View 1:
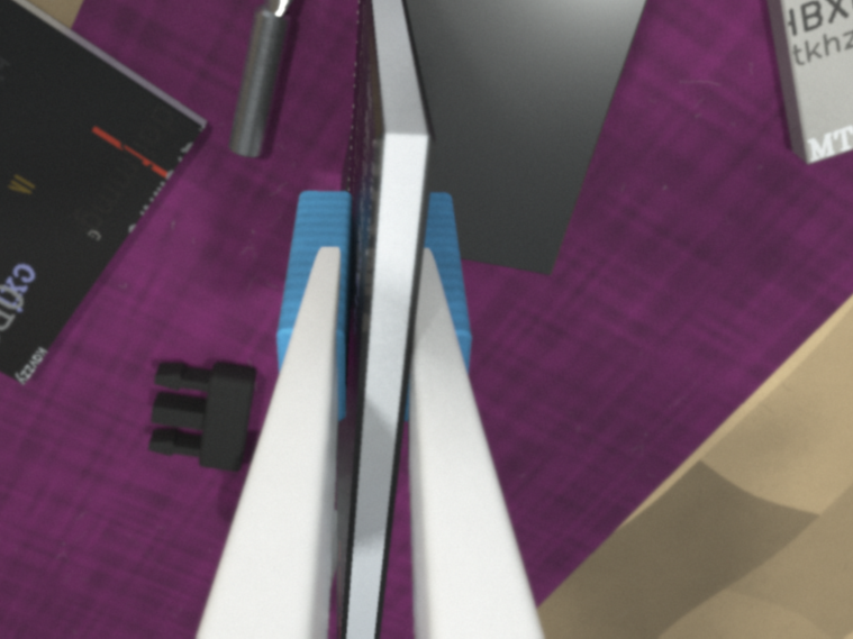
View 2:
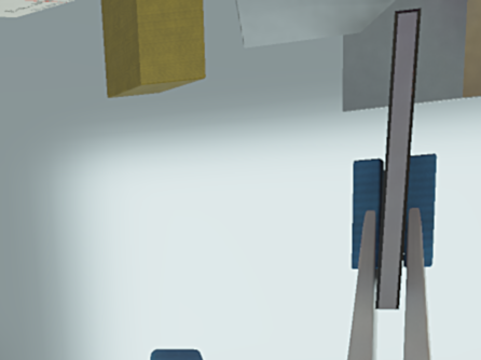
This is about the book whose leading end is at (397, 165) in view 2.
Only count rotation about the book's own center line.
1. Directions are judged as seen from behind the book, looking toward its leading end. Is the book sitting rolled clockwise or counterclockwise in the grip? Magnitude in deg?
counterclockwise, 2 degrees

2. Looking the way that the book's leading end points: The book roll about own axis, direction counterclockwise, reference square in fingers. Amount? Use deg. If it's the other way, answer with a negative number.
2

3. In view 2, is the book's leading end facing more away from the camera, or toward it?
toward

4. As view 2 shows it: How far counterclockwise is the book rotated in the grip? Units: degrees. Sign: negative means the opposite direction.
-2
